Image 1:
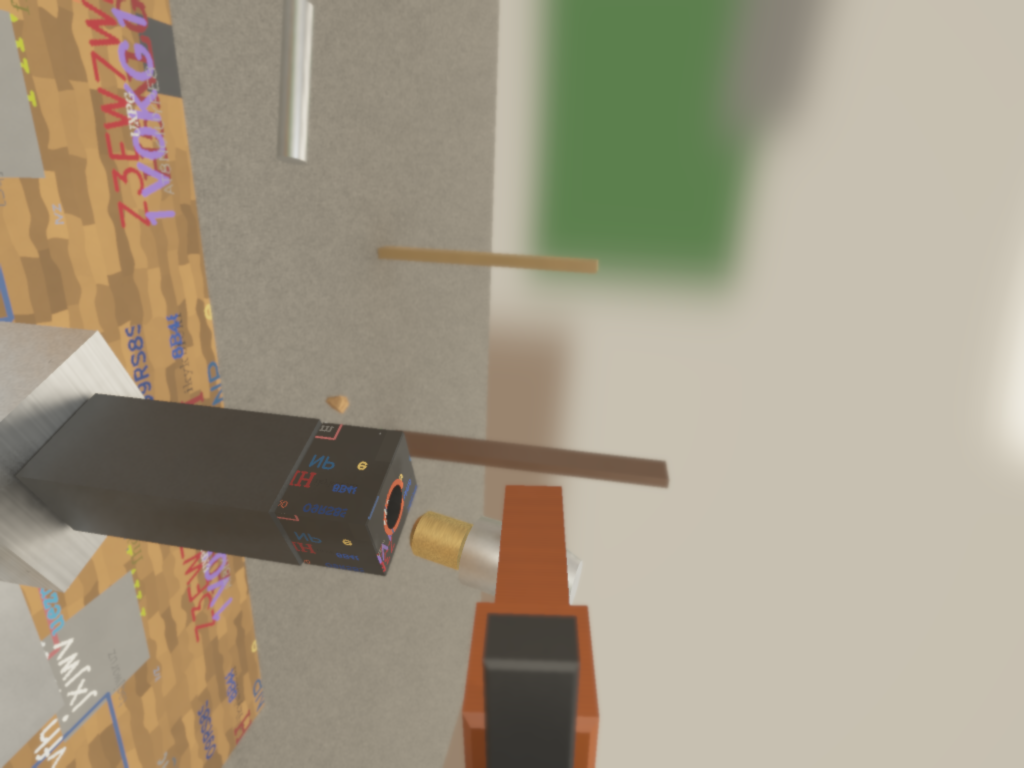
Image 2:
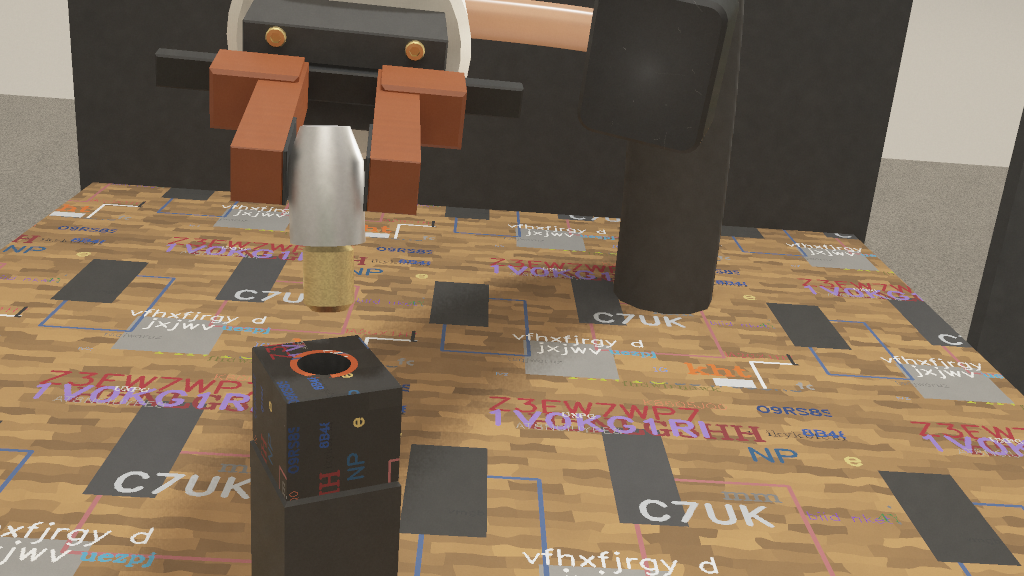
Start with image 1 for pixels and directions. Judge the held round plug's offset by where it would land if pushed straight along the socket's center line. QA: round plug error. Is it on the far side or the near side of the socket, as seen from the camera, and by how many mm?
Near side, 6.5 mm
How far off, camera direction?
6.5 mm too close to the camera.
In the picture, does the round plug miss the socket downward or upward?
It misses downward in the picture.
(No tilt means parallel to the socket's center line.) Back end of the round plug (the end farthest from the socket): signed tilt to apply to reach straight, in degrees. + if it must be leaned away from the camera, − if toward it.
7°
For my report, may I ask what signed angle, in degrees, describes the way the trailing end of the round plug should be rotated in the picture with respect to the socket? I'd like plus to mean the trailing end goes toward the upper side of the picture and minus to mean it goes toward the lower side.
+9°
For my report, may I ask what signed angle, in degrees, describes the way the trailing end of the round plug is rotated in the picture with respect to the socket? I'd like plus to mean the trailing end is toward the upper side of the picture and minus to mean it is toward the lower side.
-9°
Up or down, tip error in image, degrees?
Up 9°
